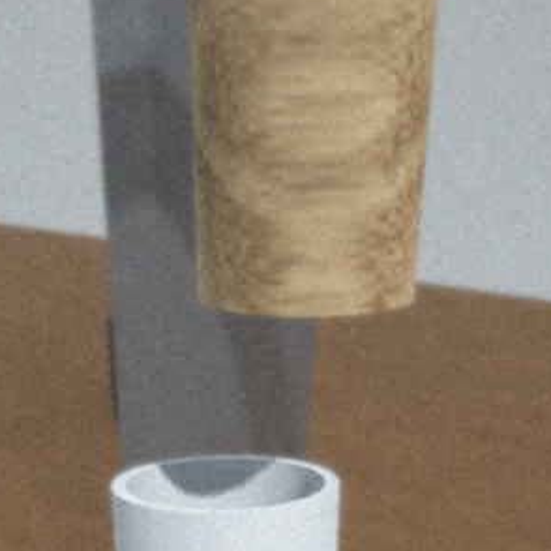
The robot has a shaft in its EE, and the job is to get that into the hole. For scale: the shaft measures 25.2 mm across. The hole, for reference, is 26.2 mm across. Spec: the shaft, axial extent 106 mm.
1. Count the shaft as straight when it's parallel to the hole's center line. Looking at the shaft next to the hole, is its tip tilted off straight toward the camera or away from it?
Its tip is tilted off away from the camera.

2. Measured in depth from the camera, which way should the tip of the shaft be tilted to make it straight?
Toward the camera

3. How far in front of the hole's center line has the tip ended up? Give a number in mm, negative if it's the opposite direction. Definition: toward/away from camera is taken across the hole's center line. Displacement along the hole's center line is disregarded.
+2.6

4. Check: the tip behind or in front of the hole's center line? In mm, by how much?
in front, 2.6 mm
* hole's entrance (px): (225, 481)
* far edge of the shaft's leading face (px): (301, 282)
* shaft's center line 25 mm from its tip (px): (312, 40)
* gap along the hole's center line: 22.4 mm
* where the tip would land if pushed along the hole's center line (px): (301, 485)
